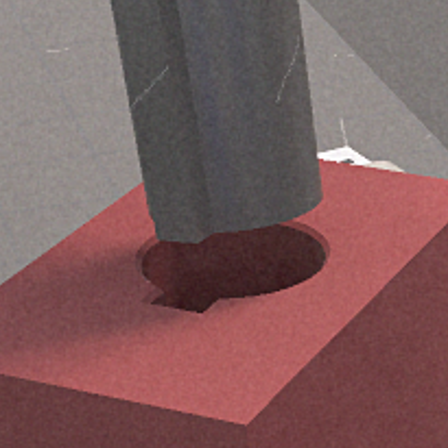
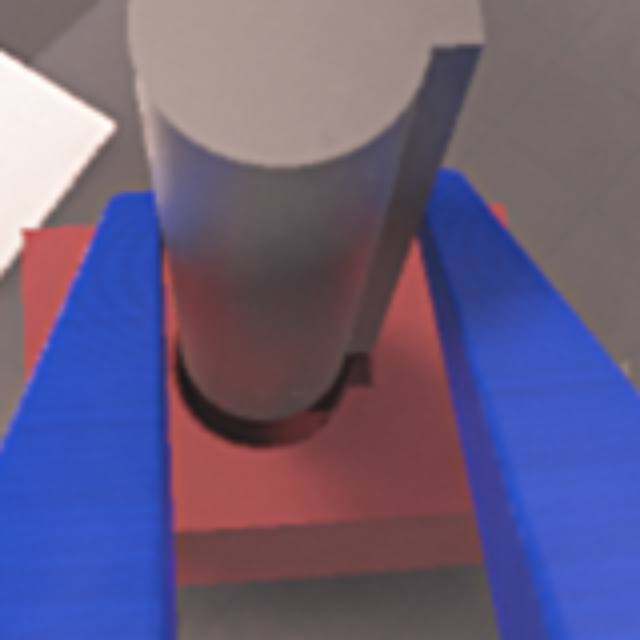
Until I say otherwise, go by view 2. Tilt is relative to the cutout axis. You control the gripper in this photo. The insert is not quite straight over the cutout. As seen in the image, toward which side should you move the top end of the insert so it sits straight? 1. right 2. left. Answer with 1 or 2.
1
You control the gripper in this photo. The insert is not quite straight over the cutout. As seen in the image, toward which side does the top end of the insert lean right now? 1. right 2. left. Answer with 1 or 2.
2
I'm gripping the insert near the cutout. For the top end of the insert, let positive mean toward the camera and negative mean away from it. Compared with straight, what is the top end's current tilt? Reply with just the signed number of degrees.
6.2
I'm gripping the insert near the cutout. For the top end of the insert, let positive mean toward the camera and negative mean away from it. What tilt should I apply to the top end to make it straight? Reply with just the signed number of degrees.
-6.2
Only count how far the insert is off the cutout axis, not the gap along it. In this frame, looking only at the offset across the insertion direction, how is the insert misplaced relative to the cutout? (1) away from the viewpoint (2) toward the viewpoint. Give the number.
1
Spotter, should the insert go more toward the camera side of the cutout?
Yes
